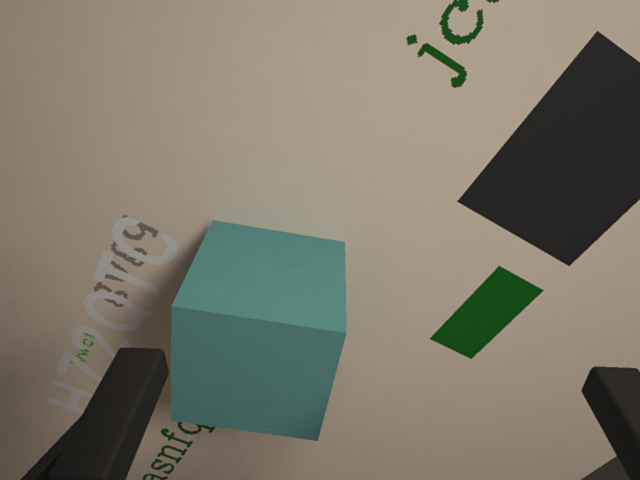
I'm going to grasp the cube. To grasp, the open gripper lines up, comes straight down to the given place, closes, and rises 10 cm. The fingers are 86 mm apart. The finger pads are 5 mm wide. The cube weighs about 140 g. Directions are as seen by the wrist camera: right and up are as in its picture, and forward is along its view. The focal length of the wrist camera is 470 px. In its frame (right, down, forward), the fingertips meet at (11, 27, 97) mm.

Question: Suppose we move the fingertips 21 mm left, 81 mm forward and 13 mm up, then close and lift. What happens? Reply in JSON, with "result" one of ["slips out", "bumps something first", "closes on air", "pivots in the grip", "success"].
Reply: {"result": "success"}
